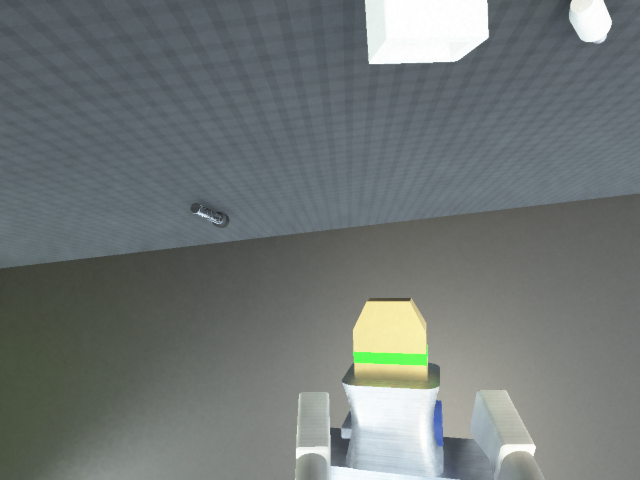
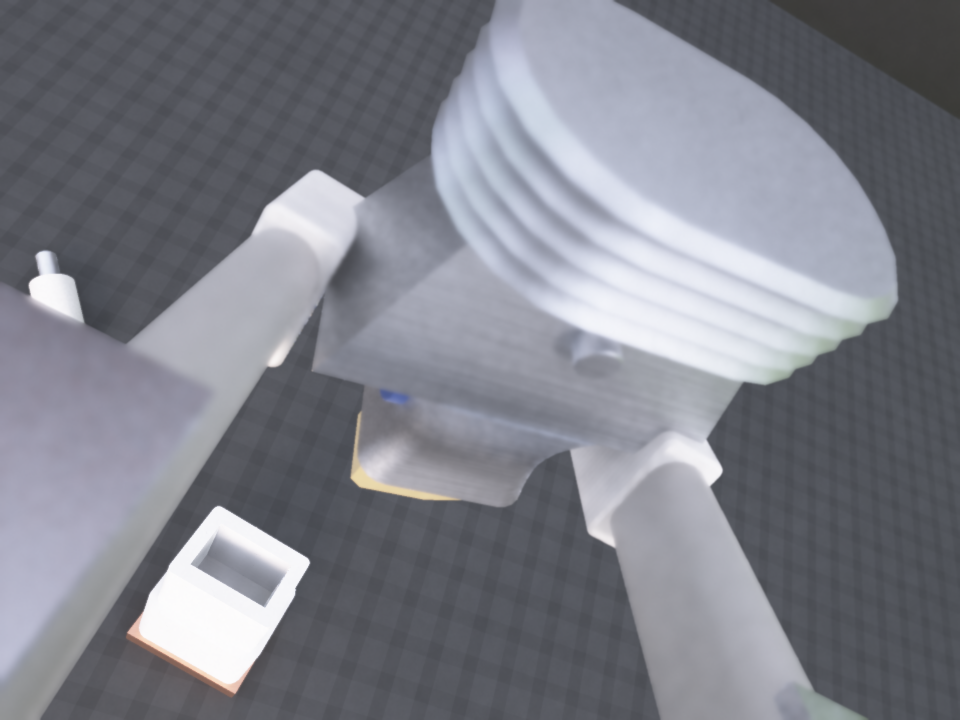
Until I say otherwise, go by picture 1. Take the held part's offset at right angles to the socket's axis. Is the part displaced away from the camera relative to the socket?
No
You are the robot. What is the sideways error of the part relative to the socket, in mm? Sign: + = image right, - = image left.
-13.0 mm
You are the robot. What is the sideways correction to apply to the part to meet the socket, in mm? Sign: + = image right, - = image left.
+13.0 mm
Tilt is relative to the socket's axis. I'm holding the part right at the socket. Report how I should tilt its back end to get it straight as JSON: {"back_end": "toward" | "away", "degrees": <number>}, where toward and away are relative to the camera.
{"back_end": "away", "degrees": 5}
